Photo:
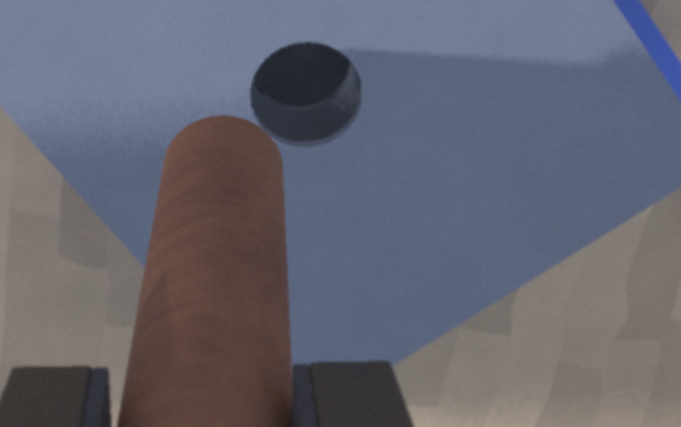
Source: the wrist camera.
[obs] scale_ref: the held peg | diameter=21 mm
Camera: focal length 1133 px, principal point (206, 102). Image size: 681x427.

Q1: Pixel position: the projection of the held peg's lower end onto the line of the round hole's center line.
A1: (318, 166)

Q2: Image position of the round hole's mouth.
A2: (306, 95)

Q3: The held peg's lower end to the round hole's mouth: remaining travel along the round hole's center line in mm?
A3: 36.0 mm

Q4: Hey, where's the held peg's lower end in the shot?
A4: (223, 166)

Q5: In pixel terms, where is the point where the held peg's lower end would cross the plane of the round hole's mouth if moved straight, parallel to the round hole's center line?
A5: (224, 95)

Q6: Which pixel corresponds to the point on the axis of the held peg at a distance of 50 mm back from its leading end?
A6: (212, 329)

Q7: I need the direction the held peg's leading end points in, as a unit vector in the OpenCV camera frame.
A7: [0.04, -0.39, 0.92]

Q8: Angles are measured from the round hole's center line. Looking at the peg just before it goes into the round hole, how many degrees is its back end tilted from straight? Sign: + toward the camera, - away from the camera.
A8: -2°

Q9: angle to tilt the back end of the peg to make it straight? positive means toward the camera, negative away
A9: +2°

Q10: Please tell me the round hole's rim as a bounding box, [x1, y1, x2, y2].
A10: [249, 41, 362, 147]

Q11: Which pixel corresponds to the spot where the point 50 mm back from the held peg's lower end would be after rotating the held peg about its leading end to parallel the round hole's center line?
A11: (220, 318)

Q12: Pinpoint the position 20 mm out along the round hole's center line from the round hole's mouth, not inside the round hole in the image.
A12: (312, 132)

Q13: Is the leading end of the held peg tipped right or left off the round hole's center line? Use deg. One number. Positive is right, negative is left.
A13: 1

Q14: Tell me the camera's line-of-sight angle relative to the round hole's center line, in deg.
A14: 21°
